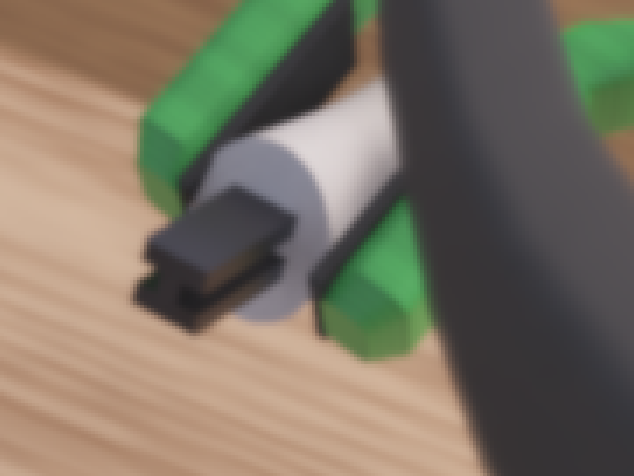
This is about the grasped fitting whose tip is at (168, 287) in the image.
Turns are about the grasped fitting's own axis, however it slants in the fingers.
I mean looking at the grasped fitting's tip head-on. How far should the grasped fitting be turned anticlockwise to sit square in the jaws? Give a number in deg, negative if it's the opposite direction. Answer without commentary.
-10

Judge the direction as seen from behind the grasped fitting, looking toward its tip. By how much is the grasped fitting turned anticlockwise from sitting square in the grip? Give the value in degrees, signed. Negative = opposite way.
-10
